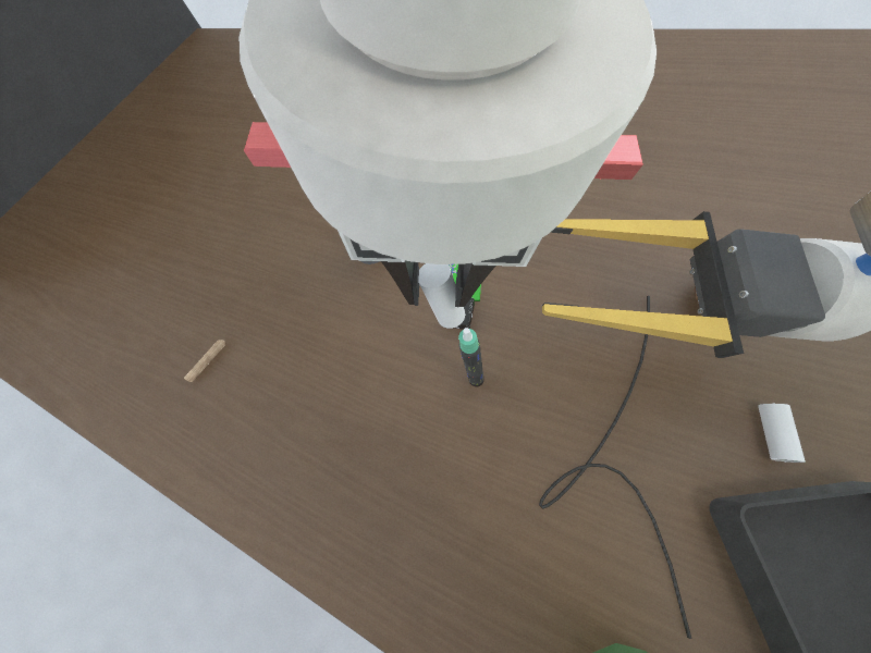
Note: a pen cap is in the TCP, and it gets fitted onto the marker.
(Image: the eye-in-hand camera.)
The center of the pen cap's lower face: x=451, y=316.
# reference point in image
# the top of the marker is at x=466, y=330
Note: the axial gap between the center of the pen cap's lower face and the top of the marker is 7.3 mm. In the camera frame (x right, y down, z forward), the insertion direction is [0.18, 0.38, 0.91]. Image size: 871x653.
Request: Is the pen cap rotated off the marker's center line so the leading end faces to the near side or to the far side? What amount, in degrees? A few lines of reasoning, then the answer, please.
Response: If it were straight, the pen cap would be seen about 27° from end-on
It's seen about 33° from end-on
Its rear end leans 33 - 27 = 6° to the far side, so its leading end points to the near side
Answer: Near side, 6°
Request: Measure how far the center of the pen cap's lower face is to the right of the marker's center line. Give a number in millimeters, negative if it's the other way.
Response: -7.3
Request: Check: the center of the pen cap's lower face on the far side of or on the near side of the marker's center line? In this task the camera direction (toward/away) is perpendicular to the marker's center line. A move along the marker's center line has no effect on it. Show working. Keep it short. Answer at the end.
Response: Leading end at x=451, y=316, marker at x=466, y=330
Gap along the axis ≈ 7.3 mm
Pushed straight on, it lands at x=452, y=320
Its miss has a component of 13.1 px to the far side
Scale that way ≈ 1.36 px/mm
Offset = 13.1 / 1.36 = 9.6 mm
Answer: Far side
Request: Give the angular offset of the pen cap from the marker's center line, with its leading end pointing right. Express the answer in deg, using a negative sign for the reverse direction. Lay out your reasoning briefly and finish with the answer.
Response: Leading end at x=451, y=316
30 mm back along its center line: x=440, y=289
If it were straight, that would be at x=444, y=293
The difference has a component of 3.6 px left
At about 1.76 px/mm, that's 3.6 / 1.76 = 2.0 mm
Its rear end leans asin(2.0 / 30) = 4° that way, so its leading end points right
Answer: 4
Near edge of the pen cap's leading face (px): x=454, y=327
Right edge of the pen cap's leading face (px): x=464, y=312
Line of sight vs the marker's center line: 23°
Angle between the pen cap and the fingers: 18°
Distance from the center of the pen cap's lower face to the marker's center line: 12.1 mm
